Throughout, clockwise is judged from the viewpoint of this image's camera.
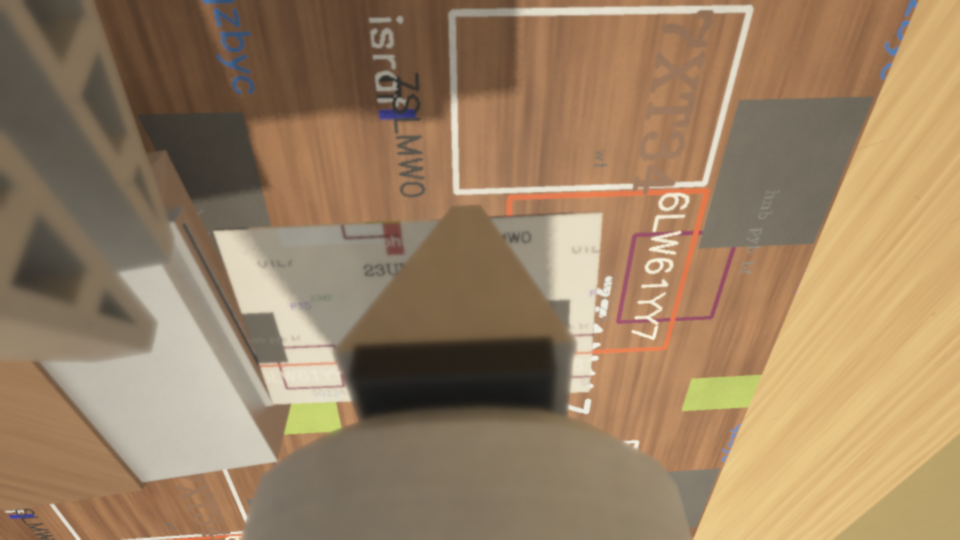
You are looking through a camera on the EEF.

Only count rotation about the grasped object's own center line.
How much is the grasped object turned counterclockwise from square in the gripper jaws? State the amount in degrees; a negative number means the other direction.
-10
